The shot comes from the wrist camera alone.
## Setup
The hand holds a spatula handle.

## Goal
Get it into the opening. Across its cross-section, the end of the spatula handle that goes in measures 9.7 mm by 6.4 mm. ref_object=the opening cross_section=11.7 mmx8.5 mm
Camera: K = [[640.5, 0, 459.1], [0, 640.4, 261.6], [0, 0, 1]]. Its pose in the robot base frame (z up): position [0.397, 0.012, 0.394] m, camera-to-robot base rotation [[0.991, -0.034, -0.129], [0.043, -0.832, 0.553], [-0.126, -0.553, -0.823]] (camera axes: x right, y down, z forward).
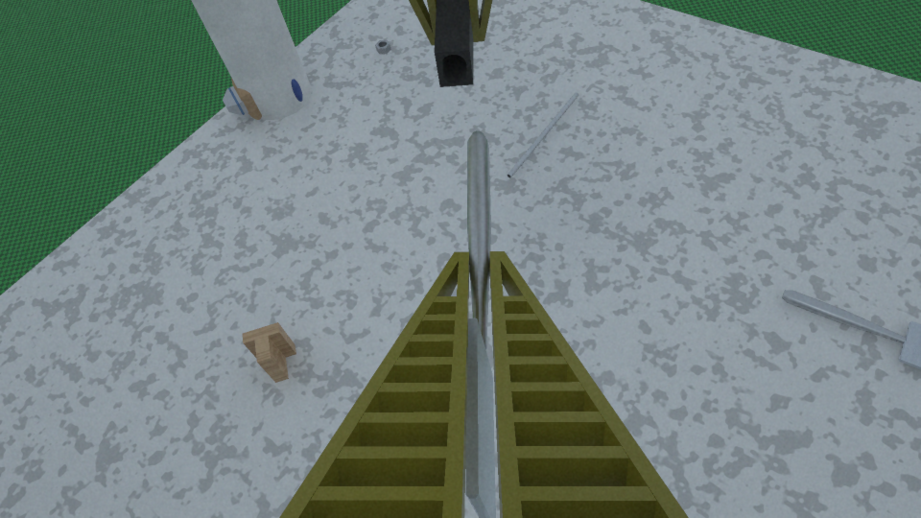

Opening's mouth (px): (454, 69)
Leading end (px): (478, 137)
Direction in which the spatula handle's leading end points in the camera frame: [0.01, -0.82, 0.57]
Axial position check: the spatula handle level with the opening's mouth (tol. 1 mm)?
No
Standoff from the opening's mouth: 28.8 mm
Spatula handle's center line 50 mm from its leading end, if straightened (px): (479, 270)
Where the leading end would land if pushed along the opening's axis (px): (477, 77)
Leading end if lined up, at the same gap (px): (453, 130)
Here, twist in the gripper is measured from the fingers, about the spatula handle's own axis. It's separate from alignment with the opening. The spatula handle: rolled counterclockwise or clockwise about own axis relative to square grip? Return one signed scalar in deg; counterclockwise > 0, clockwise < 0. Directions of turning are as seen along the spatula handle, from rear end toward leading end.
7
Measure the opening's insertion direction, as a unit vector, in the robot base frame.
[-0.04, 1.00, -0.02]
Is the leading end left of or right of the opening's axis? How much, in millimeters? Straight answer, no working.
Right, 7.8 mm
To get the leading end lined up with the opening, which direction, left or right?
Left
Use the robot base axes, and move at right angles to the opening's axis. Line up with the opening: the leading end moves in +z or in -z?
+z
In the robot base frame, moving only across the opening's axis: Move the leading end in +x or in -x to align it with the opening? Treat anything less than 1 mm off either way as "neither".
-x
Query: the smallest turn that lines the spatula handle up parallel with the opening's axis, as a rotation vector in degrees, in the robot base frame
[0, 0, 0]
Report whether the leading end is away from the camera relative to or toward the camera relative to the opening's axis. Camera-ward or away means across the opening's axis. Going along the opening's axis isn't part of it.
Away
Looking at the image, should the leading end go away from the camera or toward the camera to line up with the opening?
Toward
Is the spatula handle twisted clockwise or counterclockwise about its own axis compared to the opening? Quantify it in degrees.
Counterclockwise, 3 degrees
